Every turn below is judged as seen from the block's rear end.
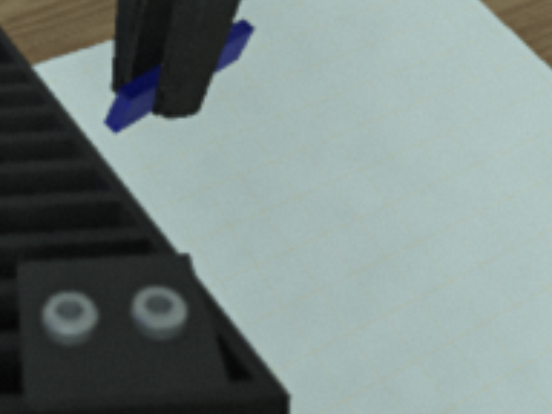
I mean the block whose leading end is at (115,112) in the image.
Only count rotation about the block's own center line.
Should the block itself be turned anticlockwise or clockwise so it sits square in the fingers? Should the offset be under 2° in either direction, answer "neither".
Clockwise
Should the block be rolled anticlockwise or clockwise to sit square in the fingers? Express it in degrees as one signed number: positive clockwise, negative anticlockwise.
24
